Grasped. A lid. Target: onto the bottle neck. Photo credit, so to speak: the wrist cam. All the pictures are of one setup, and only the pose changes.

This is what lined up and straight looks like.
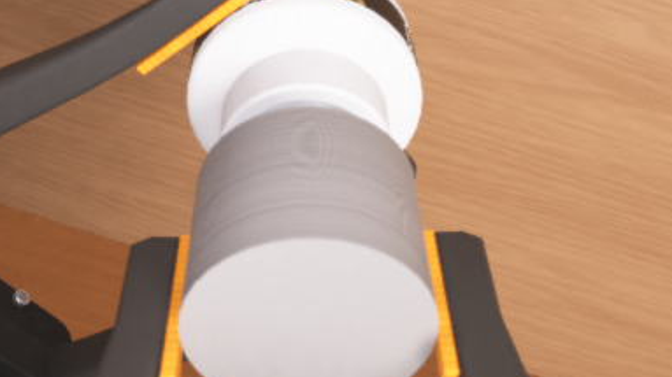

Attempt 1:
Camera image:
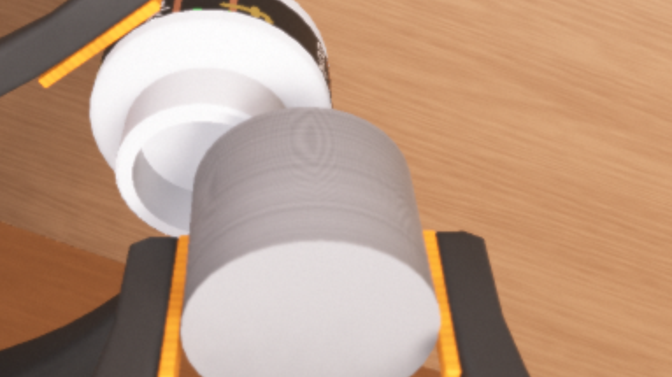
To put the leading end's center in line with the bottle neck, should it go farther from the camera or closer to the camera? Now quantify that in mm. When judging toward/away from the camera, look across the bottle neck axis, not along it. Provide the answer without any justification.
Farther, 1.5 mm
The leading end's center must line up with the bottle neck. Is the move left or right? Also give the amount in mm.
Left, 16.6 mm
